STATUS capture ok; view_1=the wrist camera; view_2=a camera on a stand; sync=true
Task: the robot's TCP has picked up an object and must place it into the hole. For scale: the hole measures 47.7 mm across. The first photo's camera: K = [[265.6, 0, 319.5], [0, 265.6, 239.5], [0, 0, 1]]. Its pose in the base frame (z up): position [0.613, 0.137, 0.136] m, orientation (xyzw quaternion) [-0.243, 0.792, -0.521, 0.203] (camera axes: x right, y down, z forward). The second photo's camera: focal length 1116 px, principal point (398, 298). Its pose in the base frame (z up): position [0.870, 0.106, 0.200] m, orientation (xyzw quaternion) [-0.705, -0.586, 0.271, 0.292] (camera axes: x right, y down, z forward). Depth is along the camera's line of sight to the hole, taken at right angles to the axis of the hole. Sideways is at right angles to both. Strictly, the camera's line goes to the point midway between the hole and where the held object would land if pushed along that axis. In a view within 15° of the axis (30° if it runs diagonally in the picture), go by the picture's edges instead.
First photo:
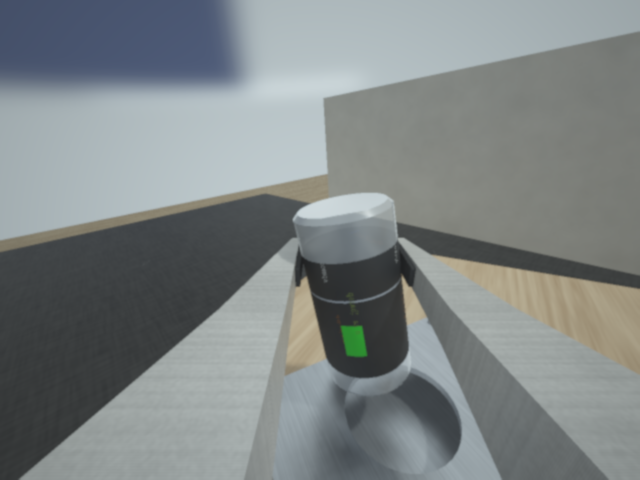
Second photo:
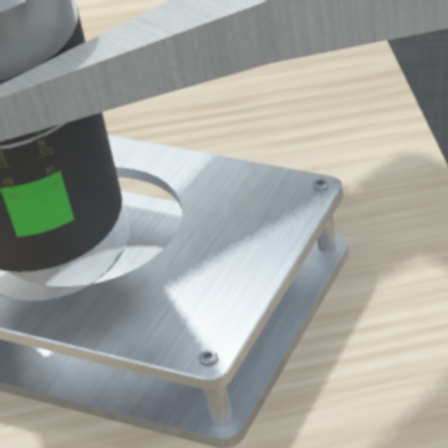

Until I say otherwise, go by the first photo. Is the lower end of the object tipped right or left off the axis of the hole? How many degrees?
Right, 8°
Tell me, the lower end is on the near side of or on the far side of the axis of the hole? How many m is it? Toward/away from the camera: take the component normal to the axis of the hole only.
Far side, 0.0131 m
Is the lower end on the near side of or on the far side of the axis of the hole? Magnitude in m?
Far side, 0.0131 m
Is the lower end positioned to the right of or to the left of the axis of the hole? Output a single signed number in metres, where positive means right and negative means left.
-0.0143
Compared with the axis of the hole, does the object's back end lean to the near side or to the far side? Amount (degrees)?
Far side, 1°
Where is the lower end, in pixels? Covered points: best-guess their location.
(368, 363)
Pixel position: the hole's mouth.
(400, 408)
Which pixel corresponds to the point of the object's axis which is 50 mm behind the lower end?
(352, 269)
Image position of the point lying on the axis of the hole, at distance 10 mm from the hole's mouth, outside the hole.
(401, 391)
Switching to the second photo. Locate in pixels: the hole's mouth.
(87, 222)
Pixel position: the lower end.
(47, 243)
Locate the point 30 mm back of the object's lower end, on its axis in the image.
(17, 148)
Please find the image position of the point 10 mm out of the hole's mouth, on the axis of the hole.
(78, 191)
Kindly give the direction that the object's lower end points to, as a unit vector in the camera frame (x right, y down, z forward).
[-0.02, 0.64, 0.77]
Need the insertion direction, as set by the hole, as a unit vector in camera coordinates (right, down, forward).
[0.04, 0.73, 0.68]
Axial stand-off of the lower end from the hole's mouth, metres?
0.0093 m
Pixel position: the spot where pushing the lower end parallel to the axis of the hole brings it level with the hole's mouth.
(57, 273)
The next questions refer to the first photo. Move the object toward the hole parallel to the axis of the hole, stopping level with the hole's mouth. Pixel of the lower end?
(368, 377)
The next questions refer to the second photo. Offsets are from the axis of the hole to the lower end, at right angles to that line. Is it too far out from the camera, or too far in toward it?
Too far in toward the camera, 16.3 mm.
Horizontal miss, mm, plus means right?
-10.5 mm
